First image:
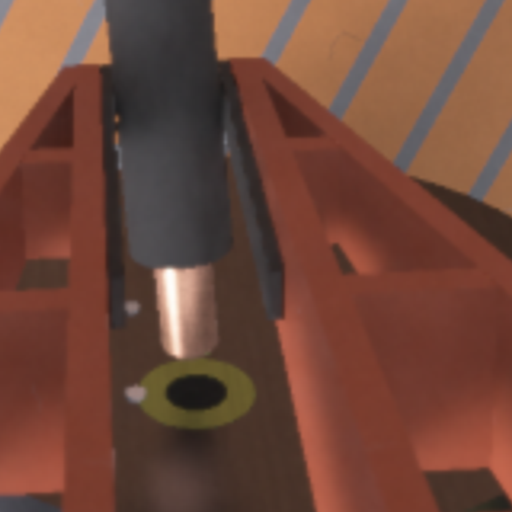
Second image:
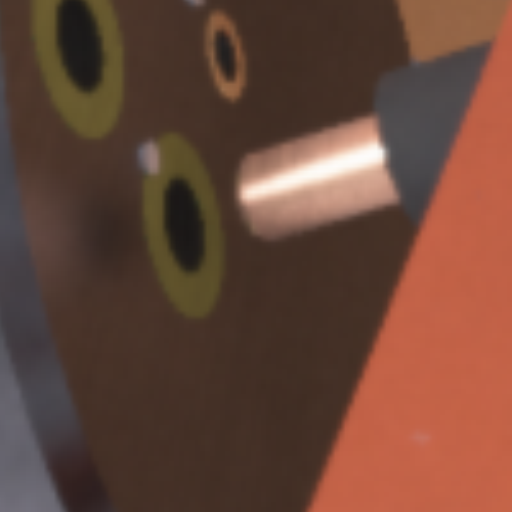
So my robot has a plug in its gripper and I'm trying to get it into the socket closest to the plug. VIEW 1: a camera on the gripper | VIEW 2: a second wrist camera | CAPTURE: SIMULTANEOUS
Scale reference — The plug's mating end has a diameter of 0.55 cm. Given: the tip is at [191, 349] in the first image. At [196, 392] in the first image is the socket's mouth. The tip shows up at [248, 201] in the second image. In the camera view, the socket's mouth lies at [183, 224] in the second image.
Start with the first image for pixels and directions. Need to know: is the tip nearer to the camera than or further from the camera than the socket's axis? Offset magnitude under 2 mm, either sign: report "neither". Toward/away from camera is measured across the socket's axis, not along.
neither

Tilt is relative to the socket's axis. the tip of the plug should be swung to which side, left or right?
left

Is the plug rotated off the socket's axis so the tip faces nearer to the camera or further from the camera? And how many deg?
2 degrees nearer
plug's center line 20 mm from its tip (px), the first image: [173, 158]
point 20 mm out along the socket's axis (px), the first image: [192, 206]
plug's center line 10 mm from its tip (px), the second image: [393, 155]
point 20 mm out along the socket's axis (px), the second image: [480, 158]
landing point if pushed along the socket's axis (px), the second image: [182, 216]
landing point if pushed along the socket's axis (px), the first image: [192, 390]
